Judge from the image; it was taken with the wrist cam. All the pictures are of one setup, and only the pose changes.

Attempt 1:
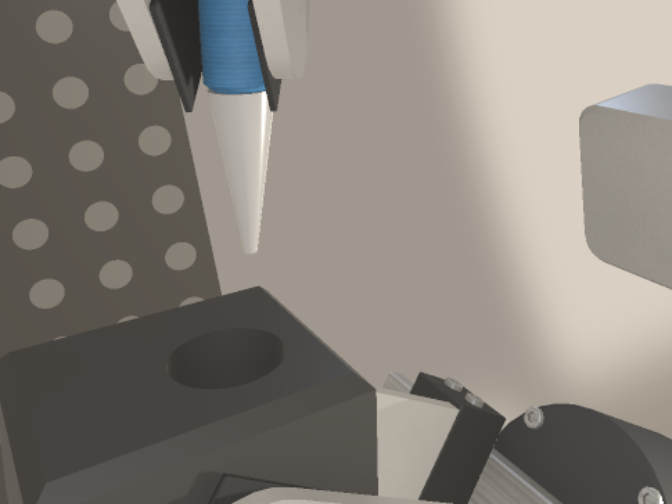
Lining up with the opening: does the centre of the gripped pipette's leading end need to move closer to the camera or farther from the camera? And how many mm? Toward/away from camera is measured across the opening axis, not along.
4.7 mm farther
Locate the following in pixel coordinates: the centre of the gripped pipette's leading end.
(250, 251)
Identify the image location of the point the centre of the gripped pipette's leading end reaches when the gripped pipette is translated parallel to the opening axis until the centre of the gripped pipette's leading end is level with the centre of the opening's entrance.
(256, 369)
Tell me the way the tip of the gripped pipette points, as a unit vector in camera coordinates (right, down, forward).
[0.01, 0.98, 0.18]
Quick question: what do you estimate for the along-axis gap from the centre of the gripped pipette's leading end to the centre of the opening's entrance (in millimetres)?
17.3

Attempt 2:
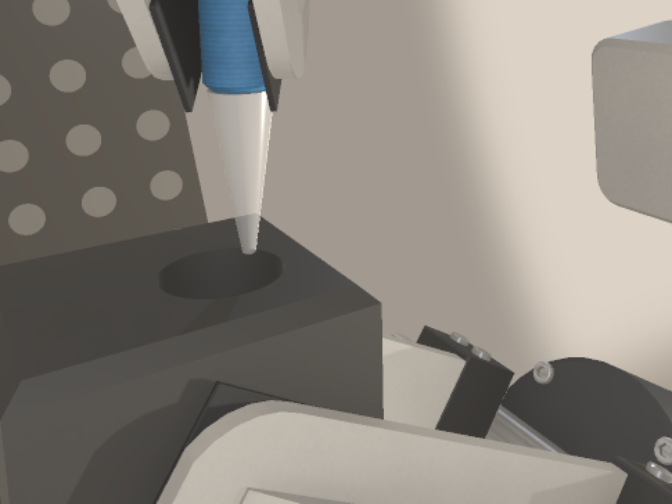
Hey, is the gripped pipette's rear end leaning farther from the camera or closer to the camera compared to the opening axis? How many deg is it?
0°
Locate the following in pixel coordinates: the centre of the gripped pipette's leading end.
(249, 251)
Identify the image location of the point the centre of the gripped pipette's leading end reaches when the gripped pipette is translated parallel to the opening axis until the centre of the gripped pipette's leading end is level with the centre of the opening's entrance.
(250, 268)
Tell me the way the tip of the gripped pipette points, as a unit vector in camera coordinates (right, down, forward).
[0.00, 0.98, 0.17]
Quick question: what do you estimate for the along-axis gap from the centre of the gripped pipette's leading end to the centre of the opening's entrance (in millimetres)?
2.4

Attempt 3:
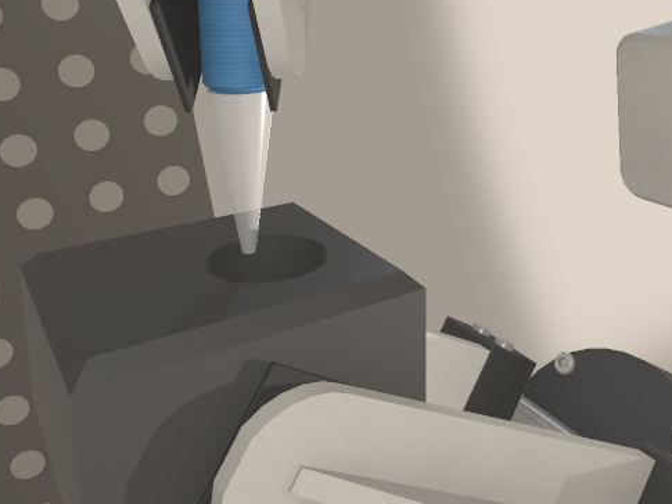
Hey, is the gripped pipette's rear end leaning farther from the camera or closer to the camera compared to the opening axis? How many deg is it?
0°
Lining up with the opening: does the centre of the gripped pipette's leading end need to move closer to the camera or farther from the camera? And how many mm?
0.9 mm farther
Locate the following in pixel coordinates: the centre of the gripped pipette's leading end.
(249, 251)
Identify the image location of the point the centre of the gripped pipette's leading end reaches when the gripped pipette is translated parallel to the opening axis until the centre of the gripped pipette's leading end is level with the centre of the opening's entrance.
(249, 261)
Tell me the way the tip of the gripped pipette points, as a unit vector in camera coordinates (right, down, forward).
[0.00, 0.98, 0.17]
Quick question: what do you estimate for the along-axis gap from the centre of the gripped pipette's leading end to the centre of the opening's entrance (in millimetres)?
1.4

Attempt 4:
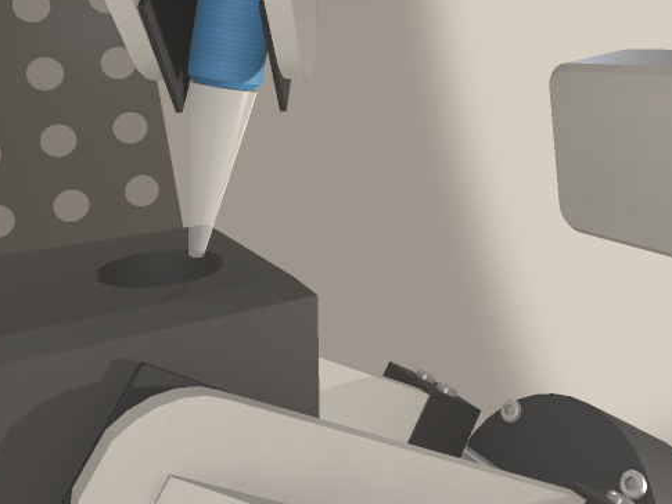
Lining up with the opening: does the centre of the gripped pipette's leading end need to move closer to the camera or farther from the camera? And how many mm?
5.3 mm farther
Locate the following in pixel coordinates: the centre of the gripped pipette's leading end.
(196, 255)
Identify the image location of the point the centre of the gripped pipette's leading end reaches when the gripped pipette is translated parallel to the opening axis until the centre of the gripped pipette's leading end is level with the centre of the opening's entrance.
(196, 275)
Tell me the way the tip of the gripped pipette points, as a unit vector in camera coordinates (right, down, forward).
[-0.17, 0.99, 0.03]
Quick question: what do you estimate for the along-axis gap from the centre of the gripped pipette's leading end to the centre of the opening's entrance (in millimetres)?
2.6

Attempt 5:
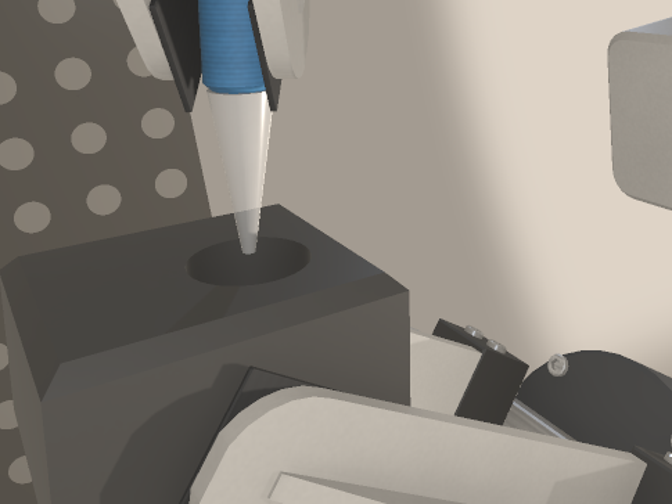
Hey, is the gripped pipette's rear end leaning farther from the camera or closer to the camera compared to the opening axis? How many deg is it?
0°
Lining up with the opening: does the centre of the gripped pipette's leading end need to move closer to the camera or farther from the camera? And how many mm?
0.0 mm
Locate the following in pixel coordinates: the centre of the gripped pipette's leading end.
(249, 251)
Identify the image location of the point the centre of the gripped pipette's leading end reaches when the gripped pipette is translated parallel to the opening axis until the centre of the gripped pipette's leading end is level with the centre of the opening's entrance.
(249, 259)
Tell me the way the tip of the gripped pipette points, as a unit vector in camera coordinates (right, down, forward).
[0.00, 0.98, 0.17]
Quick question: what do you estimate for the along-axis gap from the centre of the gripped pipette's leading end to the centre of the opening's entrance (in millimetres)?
1.2
